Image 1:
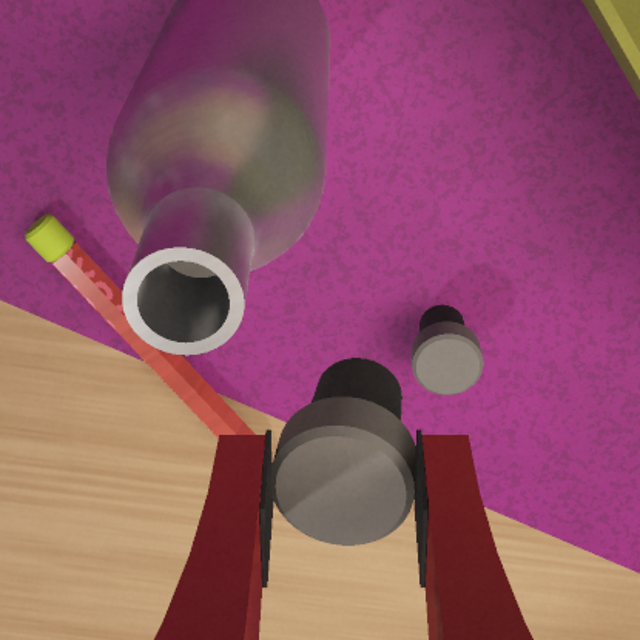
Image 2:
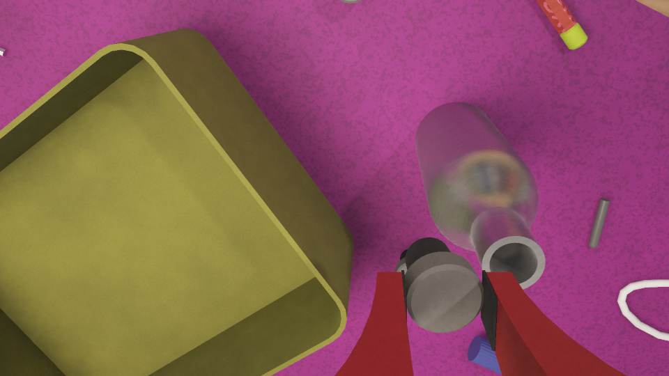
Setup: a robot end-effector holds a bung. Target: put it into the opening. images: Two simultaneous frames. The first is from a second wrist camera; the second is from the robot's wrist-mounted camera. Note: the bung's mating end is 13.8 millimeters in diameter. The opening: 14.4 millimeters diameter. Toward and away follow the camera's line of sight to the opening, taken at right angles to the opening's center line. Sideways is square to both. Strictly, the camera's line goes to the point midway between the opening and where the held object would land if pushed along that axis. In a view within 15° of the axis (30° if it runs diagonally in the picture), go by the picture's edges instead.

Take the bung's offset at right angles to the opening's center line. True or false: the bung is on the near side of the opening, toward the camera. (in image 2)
True

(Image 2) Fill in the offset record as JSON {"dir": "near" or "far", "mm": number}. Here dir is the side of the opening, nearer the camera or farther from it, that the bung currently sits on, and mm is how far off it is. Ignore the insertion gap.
{"dir": "near", "mm": 17}

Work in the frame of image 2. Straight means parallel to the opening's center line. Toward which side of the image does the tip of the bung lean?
Left

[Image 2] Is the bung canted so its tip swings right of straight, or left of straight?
Left
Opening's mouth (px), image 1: [183, 302]
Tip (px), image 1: [359, 395]
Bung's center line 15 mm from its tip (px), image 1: [347, 454]
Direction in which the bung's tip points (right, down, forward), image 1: [0.12, -0.41, 0.91]
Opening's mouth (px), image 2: [513, 264]
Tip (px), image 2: [427, 257]
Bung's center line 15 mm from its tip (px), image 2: [439, 284]
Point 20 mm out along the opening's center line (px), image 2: [530, 299]
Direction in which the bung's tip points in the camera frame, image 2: [-0.04, -0.33, 0.94]
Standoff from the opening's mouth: 13 mm
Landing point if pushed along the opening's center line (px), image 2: [424, 238]
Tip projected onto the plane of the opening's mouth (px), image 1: [358, 351]

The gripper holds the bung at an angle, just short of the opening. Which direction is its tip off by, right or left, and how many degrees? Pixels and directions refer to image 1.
Right, 7 degrees

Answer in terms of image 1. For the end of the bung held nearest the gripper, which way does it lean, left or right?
left
